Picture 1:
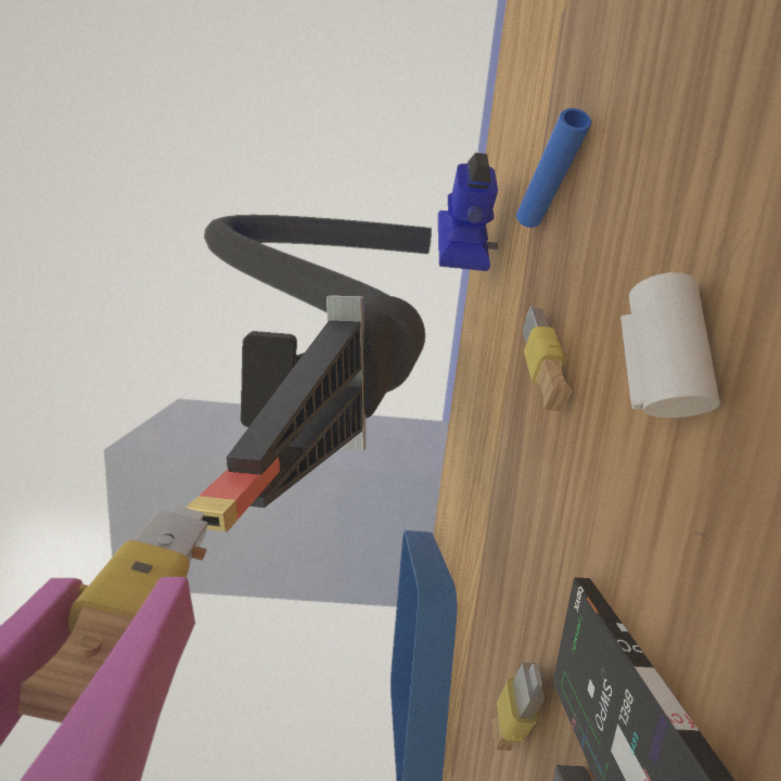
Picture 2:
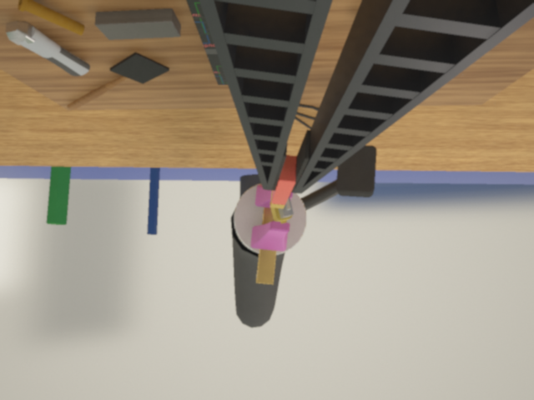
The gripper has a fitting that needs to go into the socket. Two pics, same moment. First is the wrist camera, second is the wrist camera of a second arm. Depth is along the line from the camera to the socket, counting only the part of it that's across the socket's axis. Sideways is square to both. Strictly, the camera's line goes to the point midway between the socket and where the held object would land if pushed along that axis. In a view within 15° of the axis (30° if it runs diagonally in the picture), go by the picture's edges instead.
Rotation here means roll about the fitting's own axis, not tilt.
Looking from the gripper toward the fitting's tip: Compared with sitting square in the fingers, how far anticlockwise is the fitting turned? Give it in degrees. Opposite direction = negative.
-19
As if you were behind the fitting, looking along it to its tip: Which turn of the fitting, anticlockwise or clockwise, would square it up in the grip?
anticlockwise
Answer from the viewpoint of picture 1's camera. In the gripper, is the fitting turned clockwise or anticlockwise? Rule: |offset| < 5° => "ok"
clockwise
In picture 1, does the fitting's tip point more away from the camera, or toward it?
away
